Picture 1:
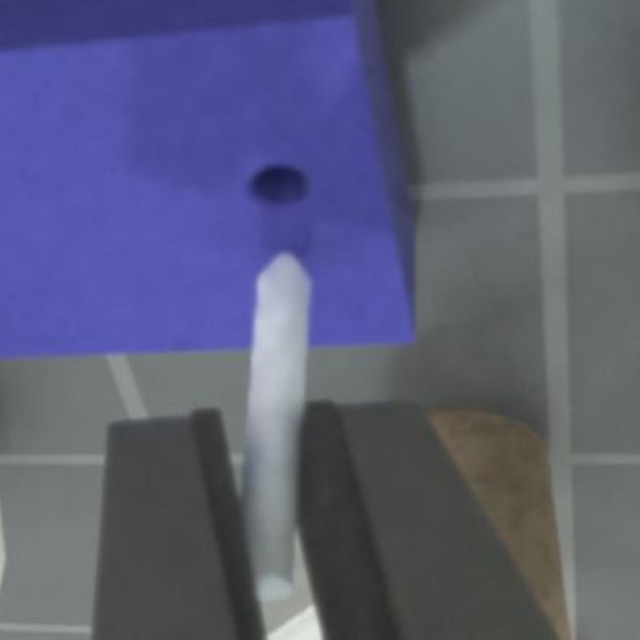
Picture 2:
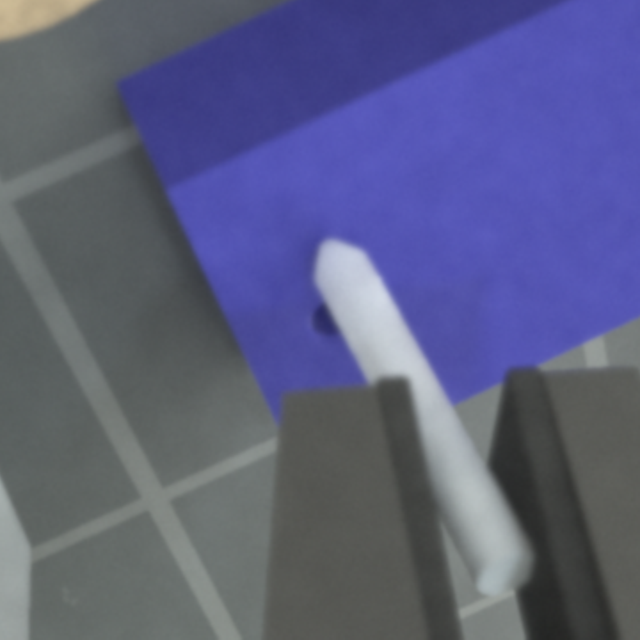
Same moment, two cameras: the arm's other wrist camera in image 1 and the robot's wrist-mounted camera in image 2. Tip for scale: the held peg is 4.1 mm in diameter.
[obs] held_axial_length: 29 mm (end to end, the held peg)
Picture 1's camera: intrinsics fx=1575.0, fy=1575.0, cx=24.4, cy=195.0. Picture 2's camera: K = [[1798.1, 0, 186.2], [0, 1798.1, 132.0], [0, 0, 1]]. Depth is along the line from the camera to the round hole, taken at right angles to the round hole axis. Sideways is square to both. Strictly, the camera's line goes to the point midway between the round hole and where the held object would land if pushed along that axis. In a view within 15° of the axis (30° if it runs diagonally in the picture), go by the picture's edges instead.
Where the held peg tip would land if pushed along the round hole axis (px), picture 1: (286, 257)
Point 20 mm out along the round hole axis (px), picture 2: (451, 525)
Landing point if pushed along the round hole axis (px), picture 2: (328, 245)
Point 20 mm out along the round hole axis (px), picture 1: (264, 404)
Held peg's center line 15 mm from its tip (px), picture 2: (412, 399)
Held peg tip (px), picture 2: (328, 246)
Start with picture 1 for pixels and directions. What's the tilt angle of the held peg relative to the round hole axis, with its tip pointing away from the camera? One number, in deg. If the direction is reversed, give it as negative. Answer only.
0
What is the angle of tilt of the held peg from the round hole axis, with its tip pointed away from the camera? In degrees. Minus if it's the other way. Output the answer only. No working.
0
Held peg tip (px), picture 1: (286, 258)
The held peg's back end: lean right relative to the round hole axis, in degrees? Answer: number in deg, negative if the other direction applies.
0
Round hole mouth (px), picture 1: (281, 188)
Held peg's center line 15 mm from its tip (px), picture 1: (274, 413)
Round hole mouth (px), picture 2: (341, 317)
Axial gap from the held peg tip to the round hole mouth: 0.2 mm
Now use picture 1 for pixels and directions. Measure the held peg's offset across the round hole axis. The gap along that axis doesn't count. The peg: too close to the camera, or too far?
Too far
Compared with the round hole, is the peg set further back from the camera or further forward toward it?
Further back
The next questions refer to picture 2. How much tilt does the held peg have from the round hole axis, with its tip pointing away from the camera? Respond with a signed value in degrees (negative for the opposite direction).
0
